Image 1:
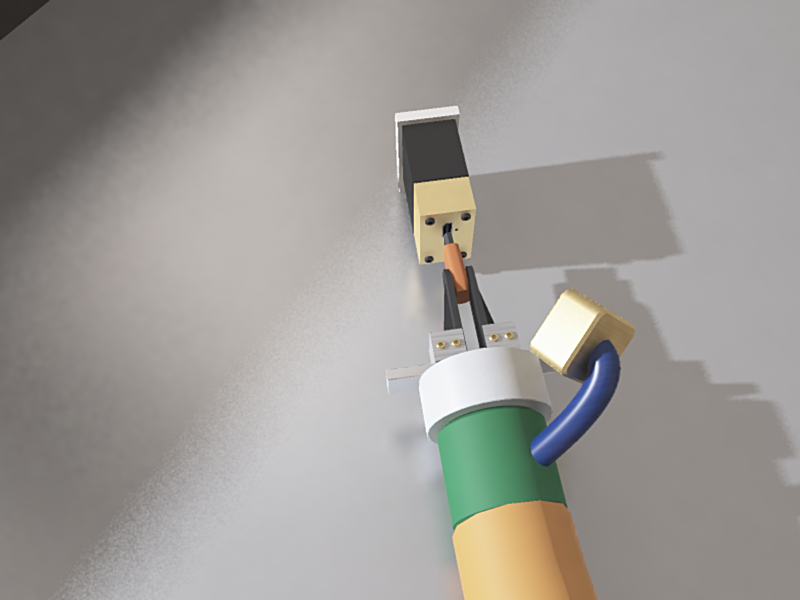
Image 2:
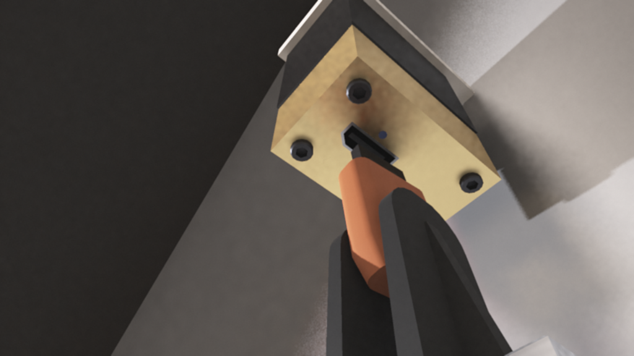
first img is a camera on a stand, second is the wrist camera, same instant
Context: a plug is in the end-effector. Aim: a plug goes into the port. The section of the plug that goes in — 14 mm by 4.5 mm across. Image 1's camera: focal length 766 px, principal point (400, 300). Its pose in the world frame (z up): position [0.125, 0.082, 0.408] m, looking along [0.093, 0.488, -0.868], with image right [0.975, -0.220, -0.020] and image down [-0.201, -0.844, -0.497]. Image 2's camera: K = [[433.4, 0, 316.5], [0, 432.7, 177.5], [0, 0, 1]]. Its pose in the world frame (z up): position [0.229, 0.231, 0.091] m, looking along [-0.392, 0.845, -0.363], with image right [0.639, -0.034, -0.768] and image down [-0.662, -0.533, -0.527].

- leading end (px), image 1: (447, 238)
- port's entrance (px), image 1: (447, 230)
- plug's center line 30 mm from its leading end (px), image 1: (459, 284)
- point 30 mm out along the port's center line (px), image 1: (456, 274)
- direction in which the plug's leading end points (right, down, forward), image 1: [-0.19, -0.88, 0.44]
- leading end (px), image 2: (374, 164)
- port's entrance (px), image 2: (367, 148)
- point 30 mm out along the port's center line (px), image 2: (379, 233)
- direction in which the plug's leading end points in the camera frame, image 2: [-0.06, -0.58, 0.81]
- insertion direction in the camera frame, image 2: [0.02, -0.58, 0.81]
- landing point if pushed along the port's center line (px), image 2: (373, 155)
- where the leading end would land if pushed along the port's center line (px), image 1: (446, 233)

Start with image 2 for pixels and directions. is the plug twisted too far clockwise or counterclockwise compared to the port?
counterclockwise

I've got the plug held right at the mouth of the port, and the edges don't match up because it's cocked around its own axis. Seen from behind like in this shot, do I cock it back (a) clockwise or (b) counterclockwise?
a

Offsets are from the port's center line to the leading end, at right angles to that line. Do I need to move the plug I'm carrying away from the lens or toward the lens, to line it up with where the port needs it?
I need to move it toward the lens.

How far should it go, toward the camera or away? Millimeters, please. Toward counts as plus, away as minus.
+2.2 mm
